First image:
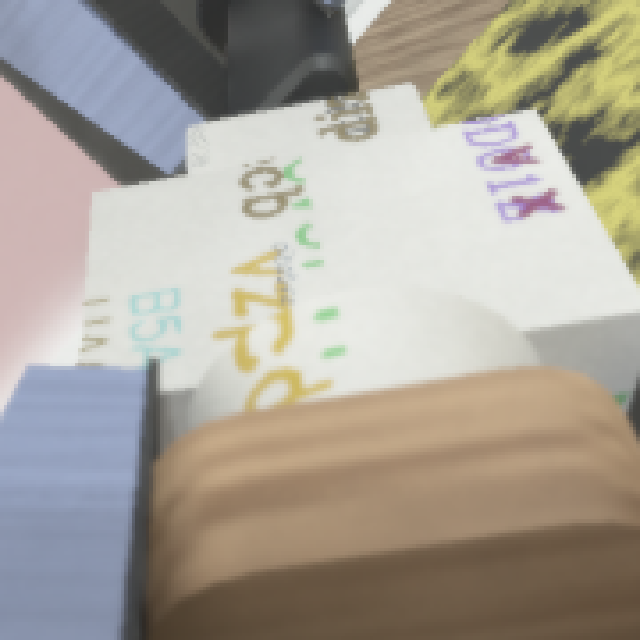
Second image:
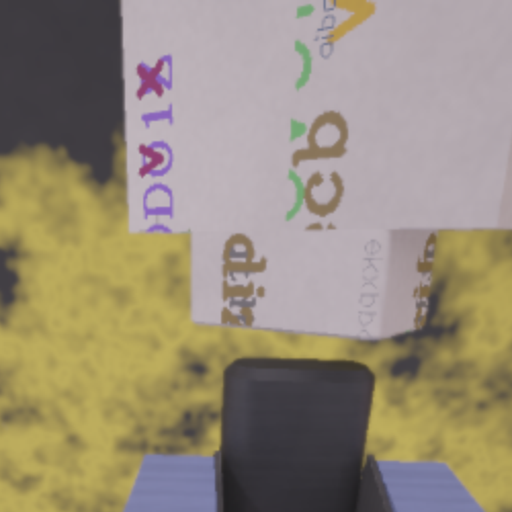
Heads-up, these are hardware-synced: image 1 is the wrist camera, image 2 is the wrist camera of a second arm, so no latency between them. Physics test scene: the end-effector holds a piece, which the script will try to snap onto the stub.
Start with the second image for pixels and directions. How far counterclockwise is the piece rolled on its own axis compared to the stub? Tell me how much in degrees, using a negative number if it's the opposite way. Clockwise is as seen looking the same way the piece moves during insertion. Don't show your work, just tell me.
-39
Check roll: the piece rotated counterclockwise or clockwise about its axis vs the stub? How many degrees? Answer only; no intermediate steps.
39° clockwise
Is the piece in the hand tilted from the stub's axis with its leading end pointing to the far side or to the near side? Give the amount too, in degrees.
3° to the near side
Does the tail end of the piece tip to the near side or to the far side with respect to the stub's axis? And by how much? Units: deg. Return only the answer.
3° to the far side
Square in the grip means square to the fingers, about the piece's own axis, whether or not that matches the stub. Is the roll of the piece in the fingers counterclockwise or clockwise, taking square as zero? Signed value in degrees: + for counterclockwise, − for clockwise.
12
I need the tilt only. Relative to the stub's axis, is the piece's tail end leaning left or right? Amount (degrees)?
2° left
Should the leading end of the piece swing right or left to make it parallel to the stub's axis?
Left
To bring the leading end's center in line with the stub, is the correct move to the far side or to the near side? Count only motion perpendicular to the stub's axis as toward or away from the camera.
Near side
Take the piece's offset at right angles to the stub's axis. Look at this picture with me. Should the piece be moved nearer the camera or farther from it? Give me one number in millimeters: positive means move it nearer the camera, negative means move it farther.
+2.3 mm
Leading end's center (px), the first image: (306, 162)
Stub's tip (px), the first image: (290, 127)
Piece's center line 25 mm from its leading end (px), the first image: (344, 333)
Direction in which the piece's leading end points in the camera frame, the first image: [-0.04, -0.66, 0.75]
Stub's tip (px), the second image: (300, 363)
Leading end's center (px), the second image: (304, 325)
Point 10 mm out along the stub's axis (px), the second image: (311, 254)
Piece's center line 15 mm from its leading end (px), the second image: (315, 153)
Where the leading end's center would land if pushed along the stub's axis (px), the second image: (300, 358)
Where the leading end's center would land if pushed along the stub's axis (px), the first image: (305, 145)
